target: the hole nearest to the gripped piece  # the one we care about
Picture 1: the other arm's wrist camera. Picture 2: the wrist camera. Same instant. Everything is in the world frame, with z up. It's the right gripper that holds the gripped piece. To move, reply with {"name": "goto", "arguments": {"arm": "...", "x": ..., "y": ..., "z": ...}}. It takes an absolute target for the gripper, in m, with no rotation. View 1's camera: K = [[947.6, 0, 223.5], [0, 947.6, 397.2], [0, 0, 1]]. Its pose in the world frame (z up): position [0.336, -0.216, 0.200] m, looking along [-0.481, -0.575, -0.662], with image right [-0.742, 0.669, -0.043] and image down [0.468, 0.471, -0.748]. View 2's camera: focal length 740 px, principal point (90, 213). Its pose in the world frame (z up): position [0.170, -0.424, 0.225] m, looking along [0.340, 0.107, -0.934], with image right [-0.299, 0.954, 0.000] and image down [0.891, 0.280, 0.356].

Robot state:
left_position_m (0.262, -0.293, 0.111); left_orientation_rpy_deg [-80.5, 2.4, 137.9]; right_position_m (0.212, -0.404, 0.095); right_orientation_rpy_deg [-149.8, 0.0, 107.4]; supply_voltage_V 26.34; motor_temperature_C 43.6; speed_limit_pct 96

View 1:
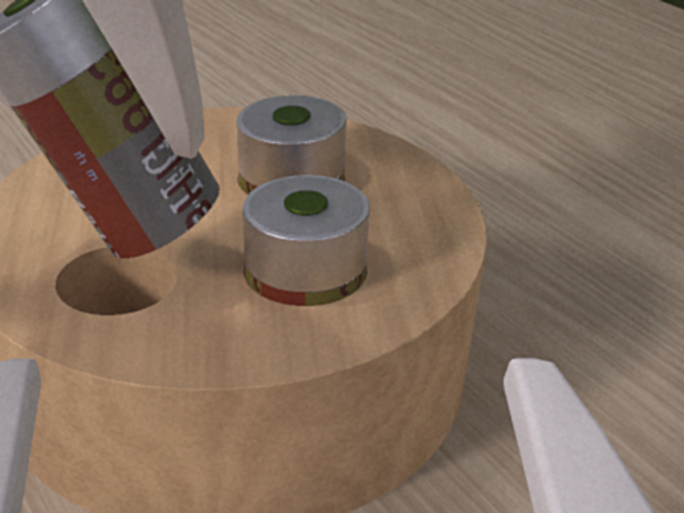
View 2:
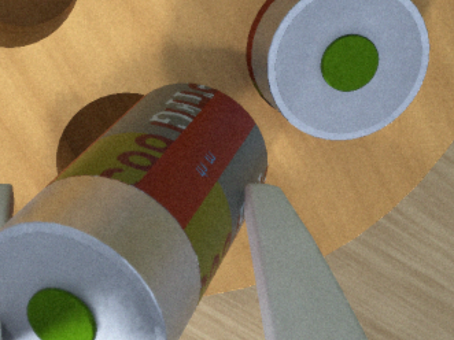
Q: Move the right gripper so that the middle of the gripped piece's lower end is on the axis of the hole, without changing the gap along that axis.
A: {"name": "goto", "arguments": {"arm": "right", "x": 0.223, "y": -0.415, "z": 0.095}}
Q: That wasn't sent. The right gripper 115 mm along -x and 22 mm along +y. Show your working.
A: Now at (0.212, -0.404, 0.095)
Move by (-0.115, 0.022, 0.000)
x: 0.212 - 0.115 = 0.097
y: -0.404 + 0.022 = -0.382
z: 0.095 + 0.000 = 0.095
Final answer: {"name": "goto", "arguments": {"arm": "right", "x": 0.097, "y": -0.382, "z": 0.095}}
